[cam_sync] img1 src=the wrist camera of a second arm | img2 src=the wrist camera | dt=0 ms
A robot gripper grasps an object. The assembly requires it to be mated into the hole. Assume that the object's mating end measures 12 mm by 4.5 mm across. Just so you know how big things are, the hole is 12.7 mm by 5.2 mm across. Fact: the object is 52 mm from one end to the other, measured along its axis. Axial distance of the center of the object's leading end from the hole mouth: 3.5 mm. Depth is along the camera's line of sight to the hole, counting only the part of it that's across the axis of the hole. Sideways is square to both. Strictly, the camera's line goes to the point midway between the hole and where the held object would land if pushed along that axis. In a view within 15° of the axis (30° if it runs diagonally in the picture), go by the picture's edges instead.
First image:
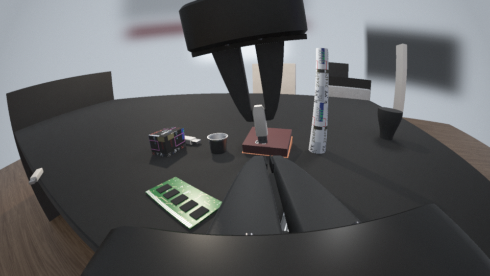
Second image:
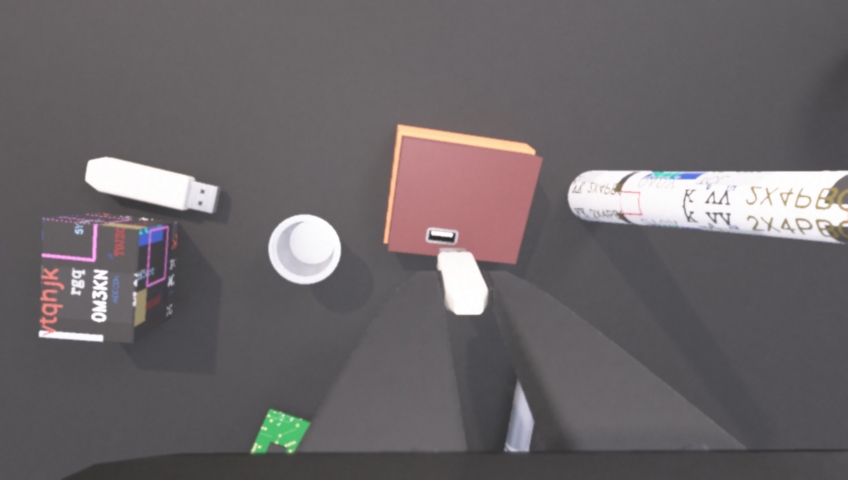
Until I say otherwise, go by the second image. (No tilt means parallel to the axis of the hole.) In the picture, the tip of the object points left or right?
right

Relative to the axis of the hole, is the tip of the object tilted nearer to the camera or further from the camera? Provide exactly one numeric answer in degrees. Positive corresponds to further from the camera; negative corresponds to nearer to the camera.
4

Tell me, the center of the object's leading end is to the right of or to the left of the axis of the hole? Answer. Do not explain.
right

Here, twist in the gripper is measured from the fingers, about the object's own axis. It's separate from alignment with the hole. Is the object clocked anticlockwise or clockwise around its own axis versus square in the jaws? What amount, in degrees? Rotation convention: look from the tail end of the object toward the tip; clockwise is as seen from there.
0°

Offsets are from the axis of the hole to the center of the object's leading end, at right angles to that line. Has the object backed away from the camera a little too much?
Yes

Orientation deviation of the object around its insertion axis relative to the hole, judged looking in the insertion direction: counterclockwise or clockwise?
counterclockwise

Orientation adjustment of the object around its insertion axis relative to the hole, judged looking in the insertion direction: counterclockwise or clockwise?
clockwise

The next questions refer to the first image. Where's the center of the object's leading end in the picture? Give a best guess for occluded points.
(263, 142)

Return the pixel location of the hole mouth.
(260, 142)

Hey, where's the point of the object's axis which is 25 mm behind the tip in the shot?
(260, 125)

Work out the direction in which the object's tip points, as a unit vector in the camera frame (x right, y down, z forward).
[0.16, 0.87, 0.47]

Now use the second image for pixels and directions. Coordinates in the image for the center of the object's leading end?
(451, 252)

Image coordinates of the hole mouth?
(442, 236)

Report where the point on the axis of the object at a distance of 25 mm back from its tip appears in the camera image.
(458, 273)

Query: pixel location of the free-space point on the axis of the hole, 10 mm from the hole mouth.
(445, 244)

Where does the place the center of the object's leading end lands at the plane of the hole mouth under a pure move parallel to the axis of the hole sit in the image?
(450, 249)

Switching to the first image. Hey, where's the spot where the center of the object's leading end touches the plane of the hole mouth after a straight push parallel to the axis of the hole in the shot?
(263, 144)
